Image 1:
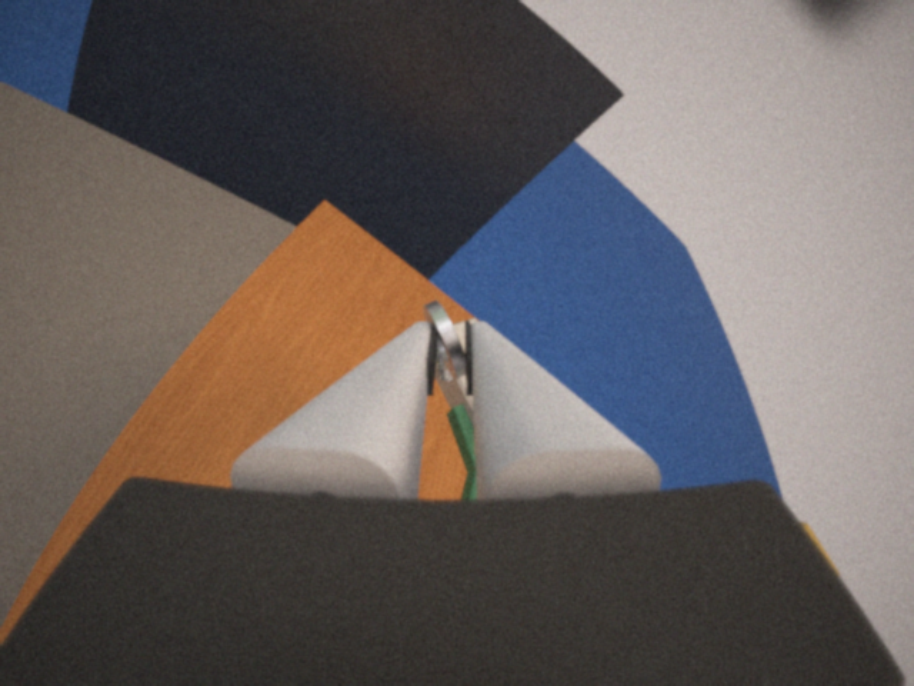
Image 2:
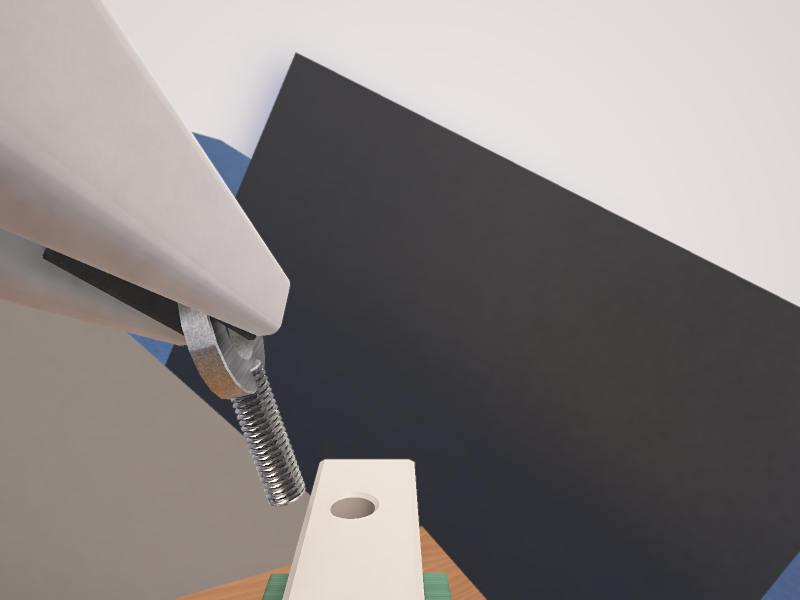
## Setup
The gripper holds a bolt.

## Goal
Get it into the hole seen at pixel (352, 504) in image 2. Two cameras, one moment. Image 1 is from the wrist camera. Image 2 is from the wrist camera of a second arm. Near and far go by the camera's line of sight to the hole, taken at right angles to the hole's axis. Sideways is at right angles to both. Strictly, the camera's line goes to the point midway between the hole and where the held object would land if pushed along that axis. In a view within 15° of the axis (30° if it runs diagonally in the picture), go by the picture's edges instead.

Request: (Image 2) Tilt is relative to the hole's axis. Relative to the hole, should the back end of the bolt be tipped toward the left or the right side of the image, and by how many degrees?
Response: Toward the right side, 16.0 degrees
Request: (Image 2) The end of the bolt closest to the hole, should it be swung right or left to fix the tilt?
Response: It should be swung left.
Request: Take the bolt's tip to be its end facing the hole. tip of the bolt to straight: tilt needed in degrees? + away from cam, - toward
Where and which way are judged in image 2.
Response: -2.8°
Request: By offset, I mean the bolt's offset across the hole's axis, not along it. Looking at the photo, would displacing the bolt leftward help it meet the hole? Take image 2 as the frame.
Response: No
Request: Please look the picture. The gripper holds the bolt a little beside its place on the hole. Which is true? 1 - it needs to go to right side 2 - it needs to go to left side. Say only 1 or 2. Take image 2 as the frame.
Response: 1
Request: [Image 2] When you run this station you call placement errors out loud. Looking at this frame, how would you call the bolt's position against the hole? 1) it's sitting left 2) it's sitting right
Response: 1
